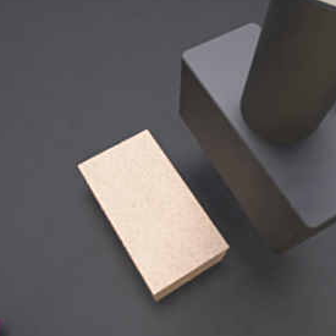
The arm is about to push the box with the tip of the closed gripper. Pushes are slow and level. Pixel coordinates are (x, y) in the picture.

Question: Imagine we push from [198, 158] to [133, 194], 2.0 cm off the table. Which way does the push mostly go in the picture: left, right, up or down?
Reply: left

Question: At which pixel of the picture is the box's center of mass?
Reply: [151, 214]

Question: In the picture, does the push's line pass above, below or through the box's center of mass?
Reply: Above it

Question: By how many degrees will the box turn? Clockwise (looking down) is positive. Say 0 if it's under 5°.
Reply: -26
